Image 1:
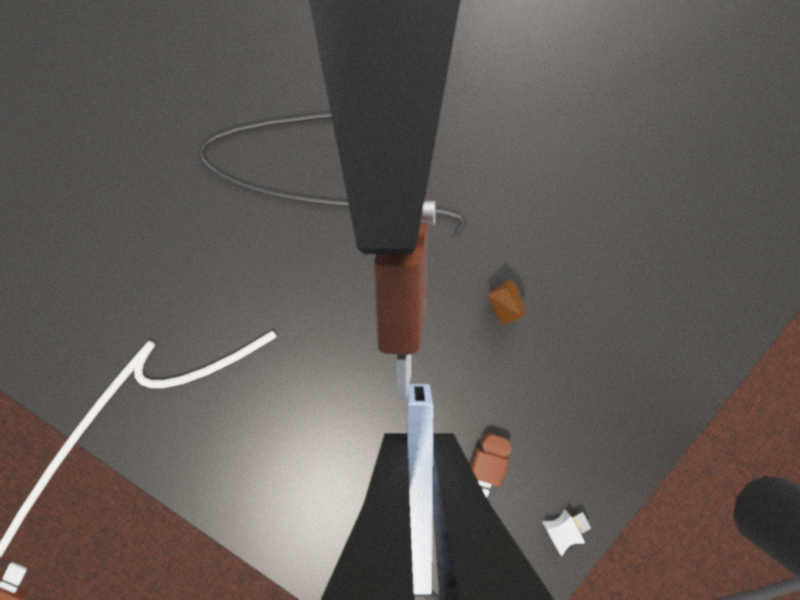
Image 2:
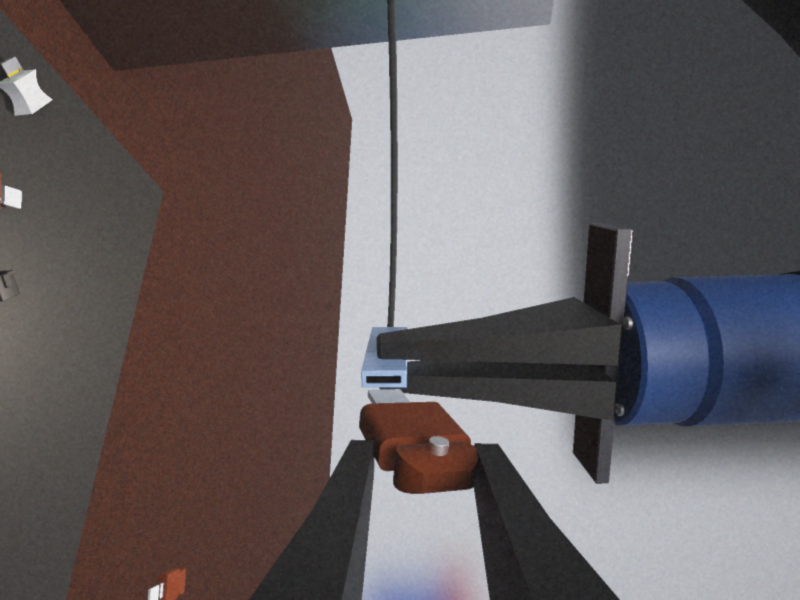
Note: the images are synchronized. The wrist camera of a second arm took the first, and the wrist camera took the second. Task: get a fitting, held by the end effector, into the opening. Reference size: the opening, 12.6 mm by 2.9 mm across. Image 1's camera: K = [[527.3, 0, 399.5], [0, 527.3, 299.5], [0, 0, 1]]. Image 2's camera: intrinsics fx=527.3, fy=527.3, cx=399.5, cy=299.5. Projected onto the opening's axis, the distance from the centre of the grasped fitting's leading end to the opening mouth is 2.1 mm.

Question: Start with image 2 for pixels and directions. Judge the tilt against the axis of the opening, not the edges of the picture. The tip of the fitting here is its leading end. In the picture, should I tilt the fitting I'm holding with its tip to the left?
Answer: No
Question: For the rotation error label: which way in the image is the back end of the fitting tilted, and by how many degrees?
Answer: Right, 19°
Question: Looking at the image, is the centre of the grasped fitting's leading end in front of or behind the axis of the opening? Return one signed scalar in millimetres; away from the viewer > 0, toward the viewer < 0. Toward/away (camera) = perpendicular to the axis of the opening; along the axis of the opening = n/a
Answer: +4.0
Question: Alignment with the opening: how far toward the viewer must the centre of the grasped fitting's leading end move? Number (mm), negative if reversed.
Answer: +4.0
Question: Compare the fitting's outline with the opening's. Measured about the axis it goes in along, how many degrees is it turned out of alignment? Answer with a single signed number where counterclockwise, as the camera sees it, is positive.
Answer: -7 degrees
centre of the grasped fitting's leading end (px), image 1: (404, 386)
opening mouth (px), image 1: (419, 393)
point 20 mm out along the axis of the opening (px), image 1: (419, 321)
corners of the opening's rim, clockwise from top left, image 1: (413, 385), (423, 385), (425, 401), (414, 401)
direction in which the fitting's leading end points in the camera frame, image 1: [0.02, 0.88, 0.48]
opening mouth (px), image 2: (383, 379)
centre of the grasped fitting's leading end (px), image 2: (383, 392)
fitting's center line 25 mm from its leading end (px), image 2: (406, 424)
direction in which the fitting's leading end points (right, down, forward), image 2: [-0.31, -0.24, 0.92]
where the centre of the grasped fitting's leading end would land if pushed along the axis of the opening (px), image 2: (383, 390)
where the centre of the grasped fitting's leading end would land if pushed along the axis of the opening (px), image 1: (404, 393)
